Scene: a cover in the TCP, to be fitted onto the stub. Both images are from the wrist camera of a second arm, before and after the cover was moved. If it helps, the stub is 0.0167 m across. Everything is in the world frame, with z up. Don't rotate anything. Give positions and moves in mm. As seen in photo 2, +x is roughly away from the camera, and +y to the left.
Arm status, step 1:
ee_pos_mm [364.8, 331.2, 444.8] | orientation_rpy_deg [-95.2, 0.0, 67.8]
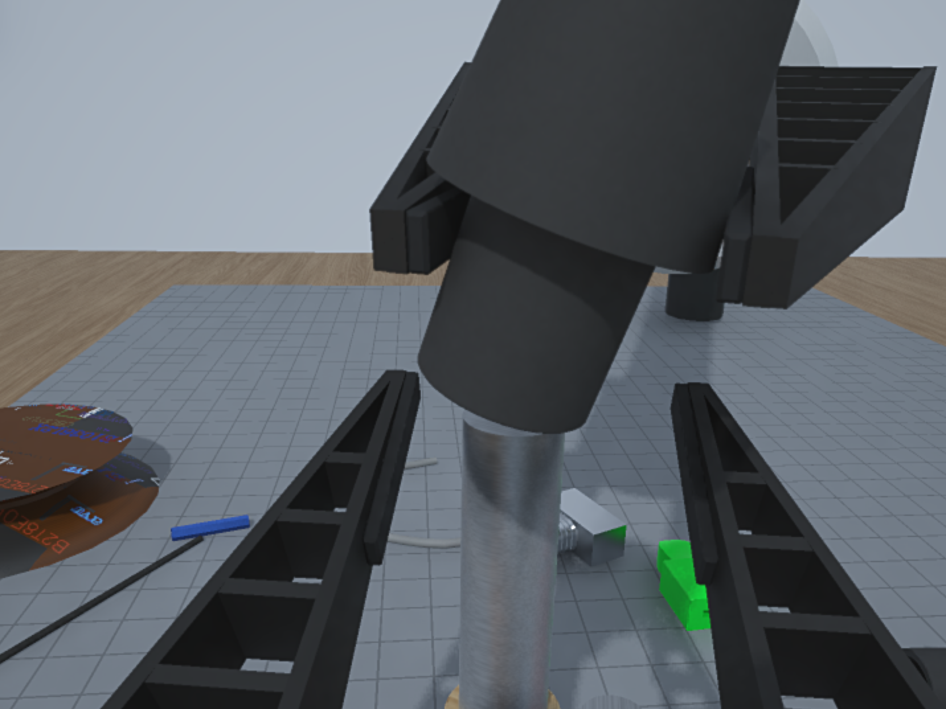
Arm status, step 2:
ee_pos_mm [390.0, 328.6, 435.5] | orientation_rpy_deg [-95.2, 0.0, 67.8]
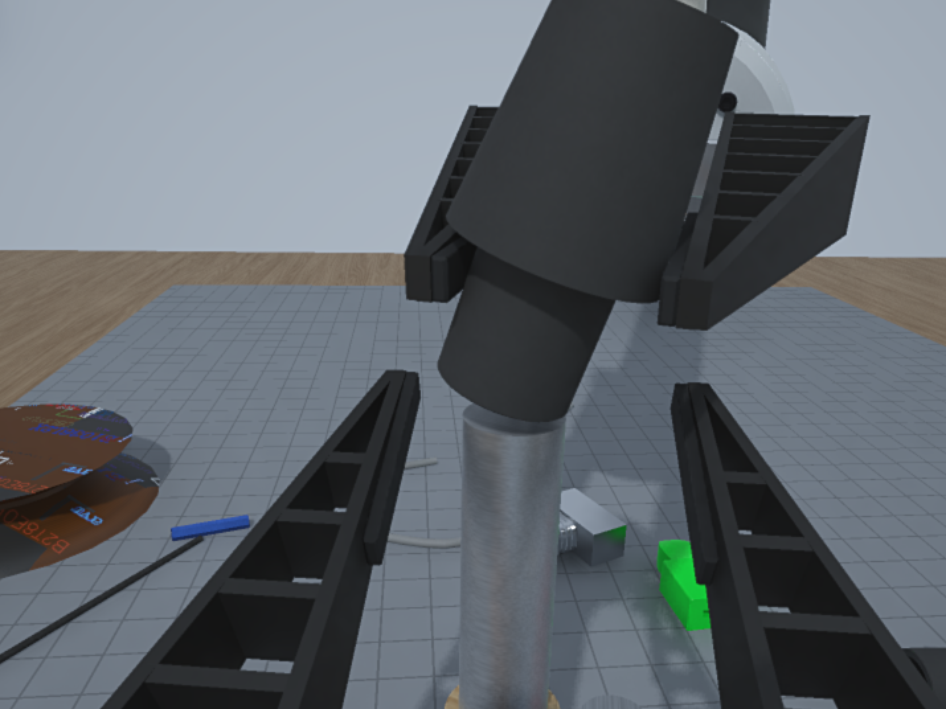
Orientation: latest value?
[-95.2, 0.0, 67.8]
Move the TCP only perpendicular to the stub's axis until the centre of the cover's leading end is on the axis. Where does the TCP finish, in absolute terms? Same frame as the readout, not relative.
[390.4, 326.6, 435.5]
